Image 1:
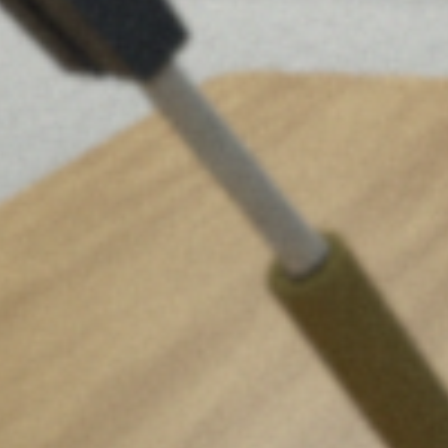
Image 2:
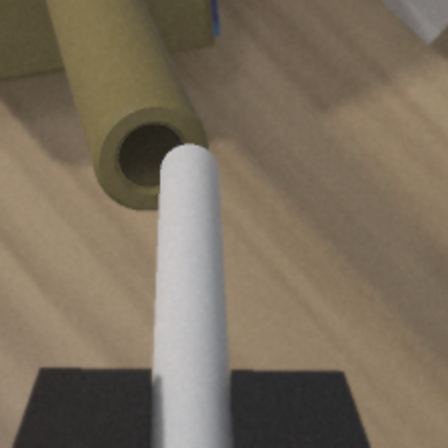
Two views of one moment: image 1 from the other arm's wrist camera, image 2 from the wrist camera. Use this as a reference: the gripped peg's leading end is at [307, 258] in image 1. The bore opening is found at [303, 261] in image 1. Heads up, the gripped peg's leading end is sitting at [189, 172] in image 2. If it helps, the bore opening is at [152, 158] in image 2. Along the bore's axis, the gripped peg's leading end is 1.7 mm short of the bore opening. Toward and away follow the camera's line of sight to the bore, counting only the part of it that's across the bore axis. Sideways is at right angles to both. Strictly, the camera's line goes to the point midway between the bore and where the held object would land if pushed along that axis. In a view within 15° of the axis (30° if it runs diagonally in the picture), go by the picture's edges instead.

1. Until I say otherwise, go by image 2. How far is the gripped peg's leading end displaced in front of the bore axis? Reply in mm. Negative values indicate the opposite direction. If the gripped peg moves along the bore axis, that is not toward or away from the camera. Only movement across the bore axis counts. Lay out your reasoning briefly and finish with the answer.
Image 2: tip at [189, 172], bore at [152, 158]
Image 1: tip at [307, 258], bore at [303, 261]
Let g be the gap along the axis, d the offset away from image 2's camera, and s the offset to the right in image 2
s ≈ 2.0 mm
In image 2 it looks 1.8 mm out along the axis: 0.47 g + 0.88 d - 0.02 s = 1.8
In image 1 it looks 0.0 mm out along the axis: 0.8 g - 0.38 d - 0.46 s = 0.0
Solving: g = 1.7 mm, d = 1.2 mm
Answer: -1.2

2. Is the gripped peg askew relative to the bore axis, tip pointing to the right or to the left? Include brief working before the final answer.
Tip at [189, 172]
20 mm back along its center line: [190, 346]
If it were straight, that would be at [263, 347]
The difference has a component of 67.5 px to the left
At about 18.66 px/mm, that's 67.5 / 18.66 = 3.6 mm
Its rear end leans asin(3.6 / 20) = 10° that way, so its tip points to the right
Answer: Right

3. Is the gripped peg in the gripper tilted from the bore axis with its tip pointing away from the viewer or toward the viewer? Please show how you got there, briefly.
Tip at [189, 172]
20 mm back along its center line: [190, 346]
If it were straight, that would be at [263, 347]
The difference has a component of 26.7 px toward the viewer
At about 16.75 px/mm, that's 26.7 / 16.75 = 1.6 mm
Its rear end leans asin(1.6 / 20) = 5° that way, so its tip points away from the viewer
Answer: Away
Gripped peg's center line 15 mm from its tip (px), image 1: [205, 133]
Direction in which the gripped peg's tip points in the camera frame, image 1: [0.59, 0.72, 0.36]
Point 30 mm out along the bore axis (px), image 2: [261, 447]
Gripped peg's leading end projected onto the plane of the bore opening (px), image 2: [184, 160]
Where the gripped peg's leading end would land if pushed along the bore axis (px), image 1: [316, 271]
